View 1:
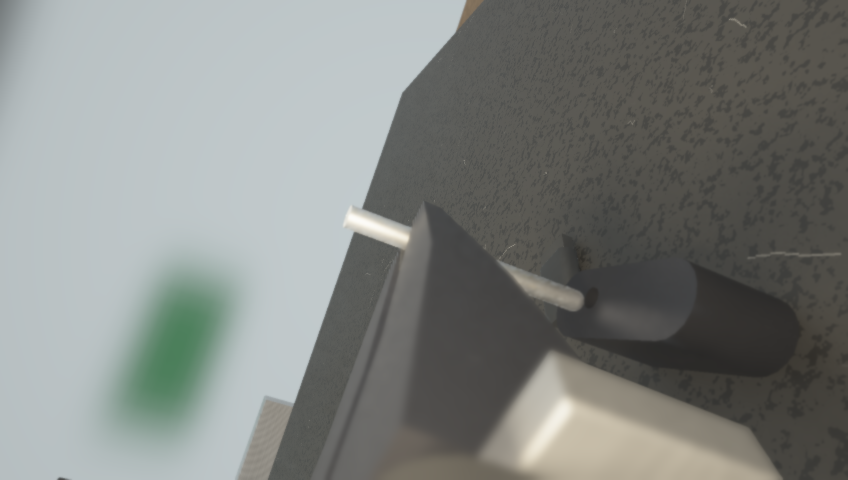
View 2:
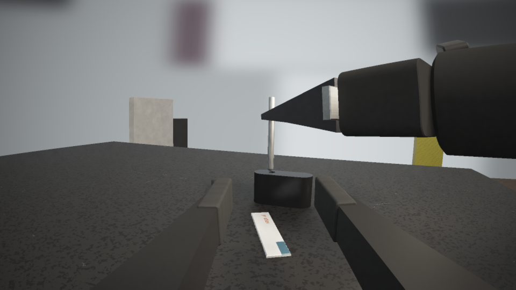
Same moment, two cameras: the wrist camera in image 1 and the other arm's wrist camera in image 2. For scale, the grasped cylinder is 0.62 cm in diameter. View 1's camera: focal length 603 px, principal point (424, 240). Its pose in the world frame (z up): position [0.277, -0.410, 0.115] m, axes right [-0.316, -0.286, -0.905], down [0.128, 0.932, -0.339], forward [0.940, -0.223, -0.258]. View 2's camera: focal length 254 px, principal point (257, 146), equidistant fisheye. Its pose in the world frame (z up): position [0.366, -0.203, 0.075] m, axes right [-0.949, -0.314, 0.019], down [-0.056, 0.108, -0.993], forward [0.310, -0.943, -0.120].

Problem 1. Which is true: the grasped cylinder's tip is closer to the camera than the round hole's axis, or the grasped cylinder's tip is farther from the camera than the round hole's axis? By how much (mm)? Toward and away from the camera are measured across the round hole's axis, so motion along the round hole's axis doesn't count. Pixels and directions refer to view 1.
Farther, 0.7 mm
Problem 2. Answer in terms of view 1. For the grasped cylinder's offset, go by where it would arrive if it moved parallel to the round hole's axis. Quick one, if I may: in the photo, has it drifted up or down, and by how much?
Down, 2.6 mm
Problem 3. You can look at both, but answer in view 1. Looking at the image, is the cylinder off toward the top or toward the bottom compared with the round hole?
It's off toward the bottom of the image.
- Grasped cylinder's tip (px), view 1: (581, 303)
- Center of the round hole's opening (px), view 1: (591, 297)
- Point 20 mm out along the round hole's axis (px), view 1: (532, 275)
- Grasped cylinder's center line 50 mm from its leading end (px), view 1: (428, 246)
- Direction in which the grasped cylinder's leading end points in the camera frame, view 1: [0.90, 0.34, 0.26]
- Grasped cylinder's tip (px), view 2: (270, 170)
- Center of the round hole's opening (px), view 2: (272, 172)
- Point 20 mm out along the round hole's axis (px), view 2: (272, 152)
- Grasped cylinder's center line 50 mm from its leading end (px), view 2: (271, 121)
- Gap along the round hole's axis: 1.8 mm
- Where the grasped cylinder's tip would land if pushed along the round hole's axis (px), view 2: (270, 172)
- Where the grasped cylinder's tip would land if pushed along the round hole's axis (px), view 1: (587, 305)
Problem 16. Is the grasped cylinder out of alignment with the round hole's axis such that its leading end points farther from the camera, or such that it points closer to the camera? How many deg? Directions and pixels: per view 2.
0 degrees
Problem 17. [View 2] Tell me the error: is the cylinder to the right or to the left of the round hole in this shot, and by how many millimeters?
To the left, 1.8 millimeters
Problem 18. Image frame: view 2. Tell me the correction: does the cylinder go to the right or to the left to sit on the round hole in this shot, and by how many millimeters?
To the right, 1.8 millimeters
